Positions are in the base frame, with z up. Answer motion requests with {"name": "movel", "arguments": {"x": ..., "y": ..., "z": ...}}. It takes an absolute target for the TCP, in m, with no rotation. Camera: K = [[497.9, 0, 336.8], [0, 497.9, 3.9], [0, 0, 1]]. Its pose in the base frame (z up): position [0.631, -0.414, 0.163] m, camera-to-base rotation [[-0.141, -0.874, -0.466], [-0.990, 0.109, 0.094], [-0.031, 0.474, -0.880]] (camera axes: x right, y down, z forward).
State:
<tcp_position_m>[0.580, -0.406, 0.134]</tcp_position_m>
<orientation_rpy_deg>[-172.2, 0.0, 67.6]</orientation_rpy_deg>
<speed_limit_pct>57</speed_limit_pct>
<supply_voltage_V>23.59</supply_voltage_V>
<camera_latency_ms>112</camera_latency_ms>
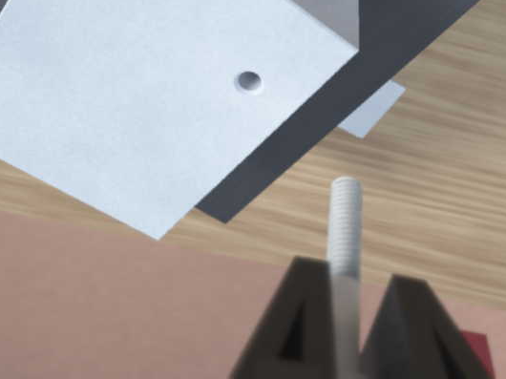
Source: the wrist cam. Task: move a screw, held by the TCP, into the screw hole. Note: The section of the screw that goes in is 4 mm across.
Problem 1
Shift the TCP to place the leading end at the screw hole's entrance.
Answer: {"name": "movel", "arguments": {"x": 0.576, "y": -0.387, "z": 0.105}}
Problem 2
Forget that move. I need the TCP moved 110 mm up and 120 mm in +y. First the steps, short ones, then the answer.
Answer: Now at [0.580, -0.406, 0.134]
Move by [0.000, 0.120, 0.110]
x: 0.580 + 0.000 = 0.580
y: -0.406 + 0.120 = -0.286
z: 0.134 + 0.110 = 0.244
=> {"name": "movel", "arguments": {"x": 0.580, "y": -0.286, "z": 0.244}}
